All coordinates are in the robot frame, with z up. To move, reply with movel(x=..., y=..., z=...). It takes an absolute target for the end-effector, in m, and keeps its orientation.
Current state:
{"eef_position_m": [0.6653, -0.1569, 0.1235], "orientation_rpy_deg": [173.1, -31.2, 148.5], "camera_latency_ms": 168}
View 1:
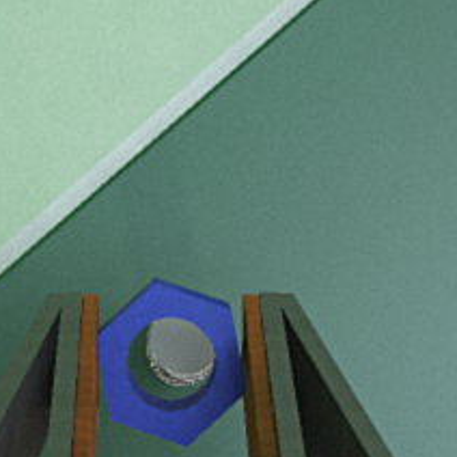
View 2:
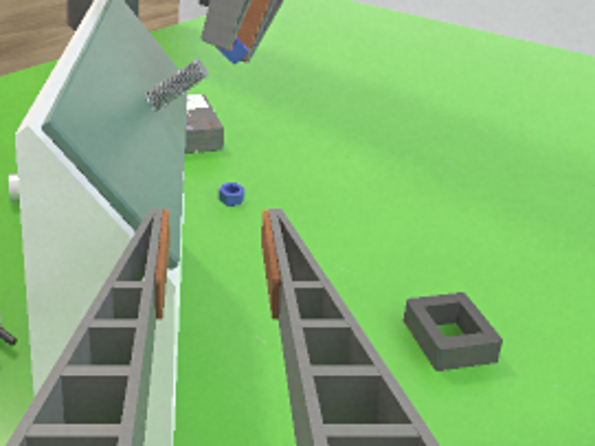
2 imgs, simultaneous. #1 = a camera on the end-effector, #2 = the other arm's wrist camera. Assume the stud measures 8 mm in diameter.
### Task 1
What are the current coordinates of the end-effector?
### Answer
[0.6653, -0.1569, 0.1235]
